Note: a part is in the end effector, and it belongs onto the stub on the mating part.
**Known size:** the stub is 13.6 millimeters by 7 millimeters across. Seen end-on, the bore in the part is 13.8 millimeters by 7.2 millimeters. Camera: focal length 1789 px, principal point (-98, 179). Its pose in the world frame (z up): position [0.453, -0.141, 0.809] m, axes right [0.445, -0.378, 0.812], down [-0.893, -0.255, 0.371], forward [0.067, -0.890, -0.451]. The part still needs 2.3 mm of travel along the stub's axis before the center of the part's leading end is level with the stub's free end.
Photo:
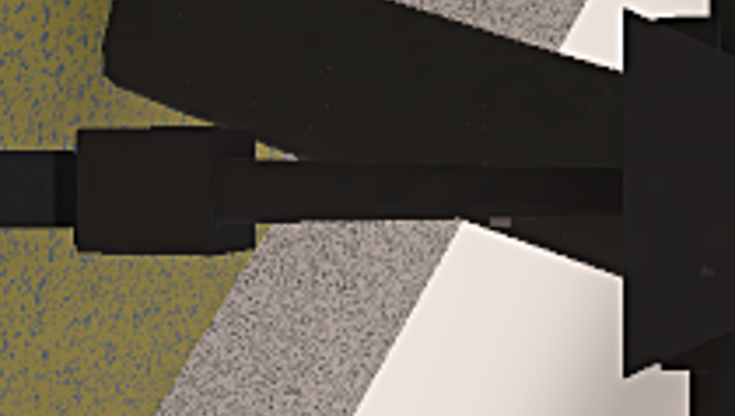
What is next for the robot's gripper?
It's lined up and straight, so push it straight on.

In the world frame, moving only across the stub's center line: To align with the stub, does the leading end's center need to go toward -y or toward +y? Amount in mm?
0.0 mm

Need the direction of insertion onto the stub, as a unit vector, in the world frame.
[-0.38, 0.00, -0.92]

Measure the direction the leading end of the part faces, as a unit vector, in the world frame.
[-0.38, 0.00, -0.92]
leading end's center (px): (102, 190)
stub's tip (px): (78, 189)
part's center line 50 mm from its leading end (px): (701, 191)
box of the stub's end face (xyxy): [55, 150, 99, 229]
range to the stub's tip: 16.5 cm
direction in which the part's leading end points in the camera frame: [-0.92, 0.00, 0.39]
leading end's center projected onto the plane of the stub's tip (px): (78, 190)
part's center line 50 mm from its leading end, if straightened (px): (701, 191)
